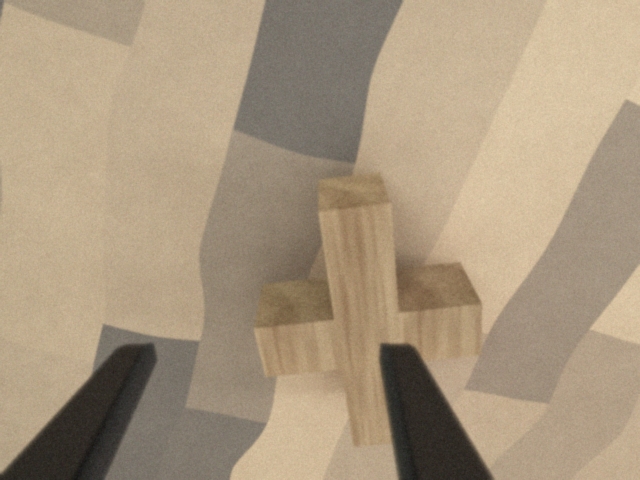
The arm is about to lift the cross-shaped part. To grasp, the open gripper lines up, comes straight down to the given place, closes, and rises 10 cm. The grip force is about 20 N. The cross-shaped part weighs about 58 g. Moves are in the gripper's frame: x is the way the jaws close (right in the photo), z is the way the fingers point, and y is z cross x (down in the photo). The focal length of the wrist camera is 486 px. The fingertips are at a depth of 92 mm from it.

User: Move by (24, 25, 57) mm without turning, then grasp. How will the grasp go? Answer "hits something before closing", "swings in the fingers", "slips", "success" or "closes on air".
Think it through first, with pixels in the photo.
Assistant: Open fingertips: (299, 294) and (432, 294)
Their height above the table: 33 mm
Way in: clear.
Between the pads: nothing. They close 4 mm short of it.
Answer: closes on air
